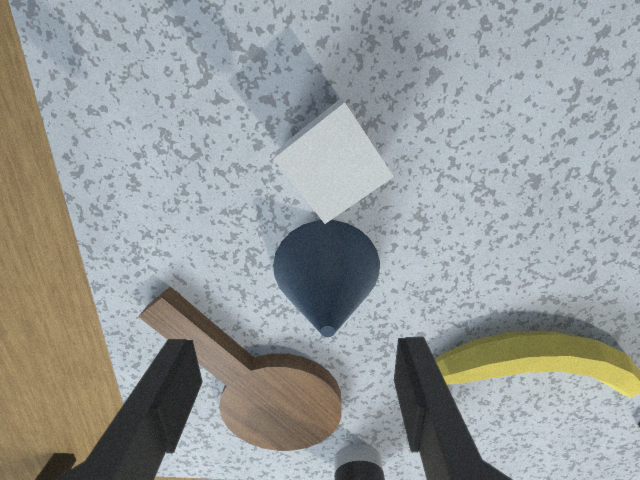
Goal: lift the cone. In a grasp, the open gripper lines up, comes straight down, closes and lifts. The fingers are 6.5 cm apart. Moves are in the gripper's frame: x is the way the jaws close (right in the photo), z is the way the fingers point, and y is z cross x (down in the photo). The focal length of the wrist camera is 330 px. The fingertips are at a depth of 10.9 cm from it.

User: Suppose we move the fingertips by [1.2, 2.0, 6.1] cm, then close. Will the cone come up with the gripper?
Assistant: No

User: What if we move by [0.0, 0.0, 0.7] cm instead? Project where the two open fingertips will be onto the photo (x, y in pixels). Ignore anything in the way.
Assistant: [205, 346] and [391, 344]

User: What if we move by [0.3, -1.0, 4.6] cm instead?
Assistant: [235, 265] and [382, 264]

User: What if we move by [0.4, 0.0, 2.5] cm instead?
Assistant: [229, 313] and [393, 311]

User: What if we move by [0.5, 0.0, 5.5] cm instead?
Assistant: [248, 274] and [383, 272]

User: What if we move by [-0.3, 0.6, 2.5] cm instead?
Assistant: [215, 325] and [375, 323]

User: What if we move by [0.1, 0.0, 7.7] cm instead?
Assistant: [248, 253] and [368, 251]

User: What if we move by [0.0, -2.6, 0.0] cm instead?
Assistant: [183, 294] and [402, 292]
